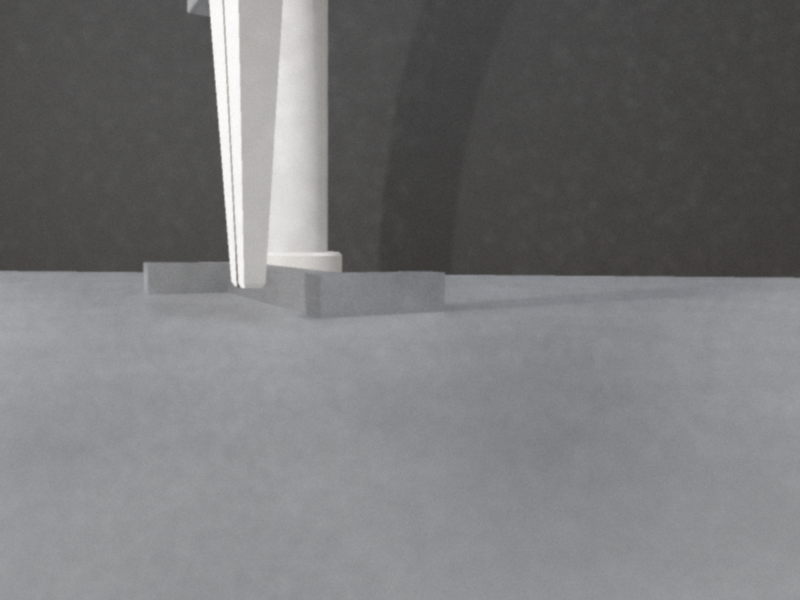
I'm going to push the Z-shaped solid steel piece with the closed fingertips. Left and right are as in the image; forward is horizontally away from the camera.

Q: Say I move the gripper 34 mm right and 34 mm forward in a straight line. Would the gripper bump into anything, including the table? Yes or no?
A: Yes
